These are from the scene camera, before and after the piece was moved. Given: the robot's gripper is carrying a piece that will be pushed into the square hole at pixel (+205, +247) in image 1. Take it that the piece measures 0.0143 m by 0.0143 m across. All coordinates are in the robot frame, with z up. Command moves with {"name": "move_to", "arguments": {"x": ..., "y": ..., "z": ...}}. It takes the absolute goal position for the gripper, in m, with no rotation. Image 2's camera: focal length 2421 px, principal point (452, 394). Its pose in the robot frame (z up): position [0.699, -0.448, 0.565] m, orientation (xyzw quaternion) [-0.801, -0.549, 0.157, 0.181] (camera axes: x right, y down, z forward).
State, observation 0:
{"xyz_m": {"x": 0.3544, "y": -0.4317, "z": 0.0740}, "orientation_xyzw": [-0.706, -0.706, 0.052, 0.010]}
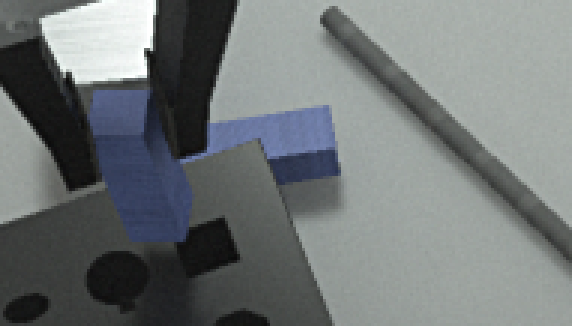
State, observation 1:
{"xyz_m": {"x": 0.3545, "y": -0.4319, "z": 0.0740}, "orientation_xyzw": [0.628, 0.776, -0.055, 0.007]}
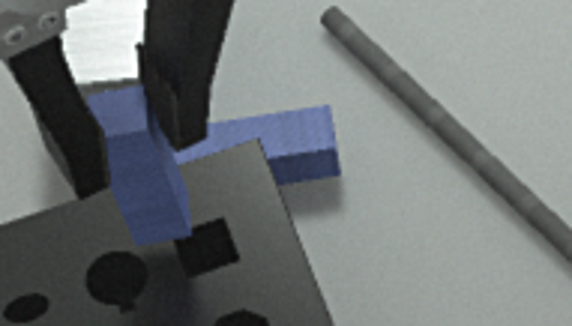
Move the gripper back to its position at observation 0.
{"name": "move_to", "arguments": {"x": 0.3544, "y": -0.4317, "z": 0.0740}}

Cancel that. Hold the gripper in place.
{"name": "move_to", "arguments": {"x": 0.3545, "y": -0.4319, "z": 0.0740}}
